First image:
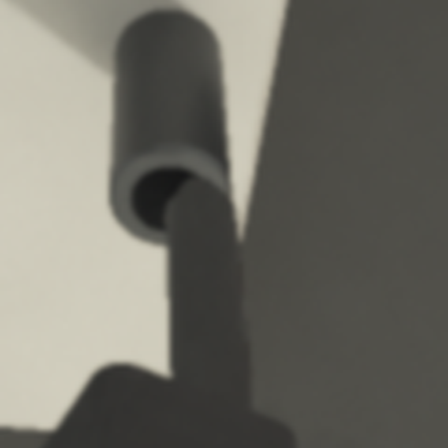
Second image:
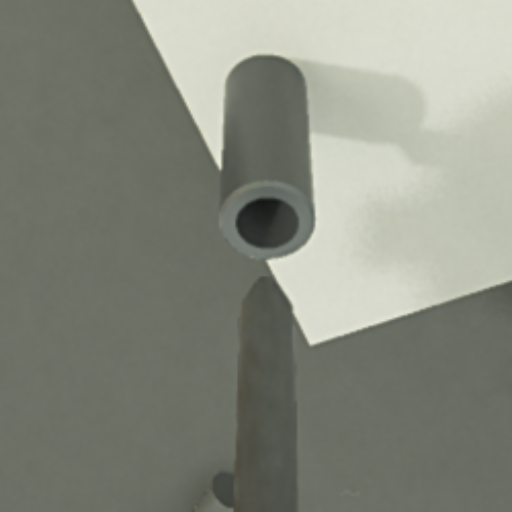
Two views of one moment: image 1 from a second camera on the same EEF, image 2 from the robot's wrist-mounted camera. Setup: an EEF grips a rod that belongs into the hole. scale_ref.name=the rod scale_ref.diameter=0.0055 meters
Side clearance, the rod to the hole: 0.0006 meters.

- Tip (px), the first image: x=199, y=190
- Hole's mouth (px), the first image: x=170, y=200
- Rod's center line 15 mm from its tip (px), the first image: x=206, y=313
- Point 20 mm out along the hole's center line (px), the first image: x=173, y=360
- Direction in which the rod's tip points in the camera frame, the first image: [-0.04, -0.68, 0.73]
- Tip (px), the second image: x=266, y=285
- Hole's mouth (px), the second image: x=267, y=223
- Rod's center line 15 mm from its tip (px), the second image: x=266, y=410
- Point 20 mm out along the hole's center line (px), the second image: x=269, y=382
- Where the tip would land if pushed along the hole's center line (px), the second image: x=266, y=256
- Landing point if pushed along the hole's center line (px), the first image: x=198, y=161
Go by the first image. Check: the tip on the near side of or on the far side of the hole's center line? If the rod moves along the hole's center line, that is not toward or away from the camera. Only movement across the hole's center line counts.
Near side
